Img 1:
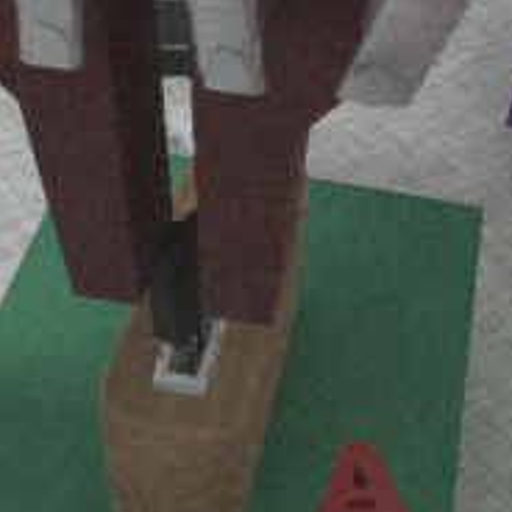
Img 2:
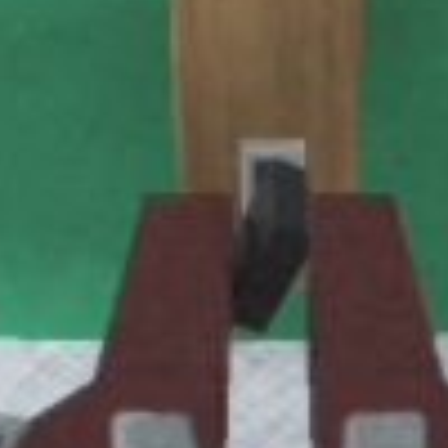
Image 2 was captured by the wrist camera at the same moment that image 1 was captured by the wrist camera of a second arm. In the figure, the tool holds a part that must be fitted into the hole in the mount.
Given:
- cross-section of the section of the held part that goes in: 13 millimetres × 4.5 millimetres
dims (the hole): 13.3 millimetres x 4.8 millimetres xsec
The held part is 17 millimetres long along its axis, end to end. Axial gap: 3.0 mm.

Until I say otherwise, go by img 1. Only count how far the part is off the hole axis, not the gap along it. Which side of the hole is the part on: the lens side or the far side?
the far side
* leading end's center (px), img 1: [191, 316]
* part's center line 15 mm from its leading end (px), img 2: [268, 273]
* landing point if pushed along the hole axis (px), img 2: [268, 189]
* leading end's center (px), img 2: [268, 202]
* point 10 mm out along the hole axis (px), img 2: [275, 247]
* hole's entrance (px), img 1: [192, 341]
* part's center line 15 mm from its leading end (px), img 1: [186, 246]
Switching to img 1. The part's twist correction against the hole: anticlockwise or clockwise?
The twist correction is anticlockwise.
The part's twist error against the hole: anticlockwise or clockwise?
The twist error is clockwise.
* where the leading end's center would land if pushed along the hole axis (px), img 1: [191, 330]
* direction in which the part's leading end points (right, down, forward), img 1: [-0.01, 0.59, 0.80]
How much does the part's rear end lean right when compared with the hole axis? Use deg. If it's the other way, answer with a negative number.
-2
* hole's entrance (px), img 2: [272, 204]
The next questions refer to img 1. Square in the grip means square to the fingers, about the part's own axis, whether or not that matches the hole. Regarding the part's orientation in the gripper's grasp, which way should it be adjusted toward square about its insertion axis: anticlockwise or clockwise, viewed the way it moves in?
Anticlockwise
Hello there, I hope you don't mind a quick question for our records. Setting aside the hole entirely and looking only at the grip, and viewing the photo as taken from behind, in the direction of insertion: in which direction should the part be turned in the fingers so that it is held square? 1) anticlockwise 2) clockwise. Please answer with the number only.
1
